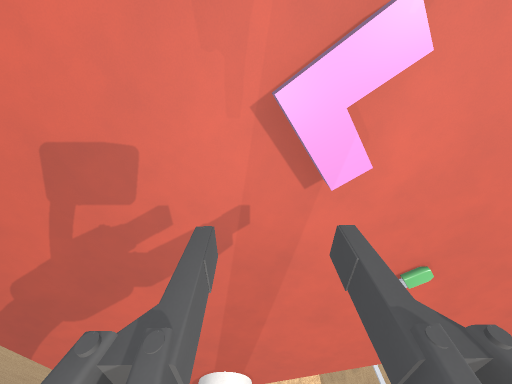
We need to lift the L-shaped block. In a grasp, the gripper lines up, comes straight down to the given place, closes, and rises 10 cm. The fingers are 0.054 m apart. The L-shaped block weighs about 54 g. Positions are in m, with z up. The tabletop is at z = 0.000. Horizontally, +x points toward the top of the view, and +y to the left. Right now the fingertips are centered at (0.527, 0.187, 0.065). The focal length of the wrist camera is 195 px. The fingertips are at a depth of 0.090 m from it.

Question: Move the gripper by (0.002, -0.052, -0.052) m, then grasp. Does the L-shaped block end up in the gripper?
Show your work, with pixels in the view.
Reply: Open fingertips: (303, 185) and (381, 185)
Their height above the table: 0.013 m
Way in: clear.
The fingers overlap it by 0.005 m from their tips.
They meet a corner or a slope.
That's too steep for friction to hold.
Answer: No.

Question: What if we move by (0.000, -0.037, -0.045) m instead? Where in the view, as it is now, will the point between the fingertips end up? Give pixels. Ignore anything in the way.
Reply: (322, 192)

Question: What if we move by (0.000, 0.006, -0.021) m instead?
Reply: (259, 214)
